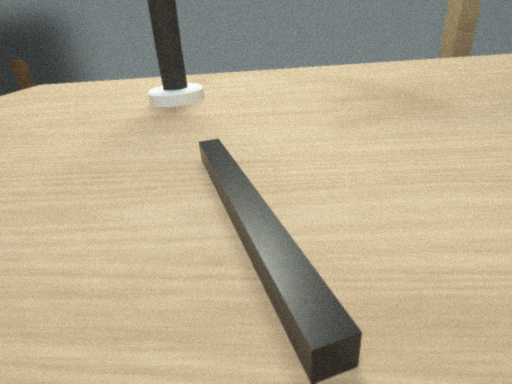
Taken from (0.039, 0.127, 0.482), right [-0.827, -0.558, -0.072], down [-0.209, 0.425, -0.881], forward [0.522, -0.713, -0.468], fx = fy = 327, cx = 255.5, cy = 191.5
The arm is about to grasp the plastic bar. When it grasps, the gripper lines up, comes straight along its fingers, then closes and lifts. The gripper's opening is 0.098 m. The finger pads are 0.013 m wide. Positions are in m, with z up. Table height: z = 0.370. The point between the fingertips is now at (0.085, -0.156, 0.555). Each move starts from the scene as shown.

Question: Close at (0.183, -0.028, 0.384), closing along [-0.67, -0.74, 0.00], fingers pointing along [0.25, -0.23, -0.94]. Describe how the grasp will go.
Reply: It's held firmly, and lifts cleanly.

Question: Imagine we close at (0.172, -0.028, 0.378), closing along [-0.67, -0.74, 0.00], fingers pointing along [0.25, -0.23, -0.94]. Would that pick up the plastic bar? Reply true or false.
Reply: true

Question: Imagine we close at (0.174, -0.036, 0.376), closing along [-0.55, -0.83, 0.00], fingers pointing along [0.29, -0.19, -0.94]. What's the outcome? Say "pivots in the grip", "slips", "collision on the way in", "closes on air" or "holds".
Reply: holds

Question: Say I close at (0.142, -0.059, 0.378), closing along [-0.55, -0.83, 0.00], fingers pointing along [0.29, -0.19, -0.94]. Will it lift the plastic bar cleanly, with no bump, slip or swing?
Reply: No
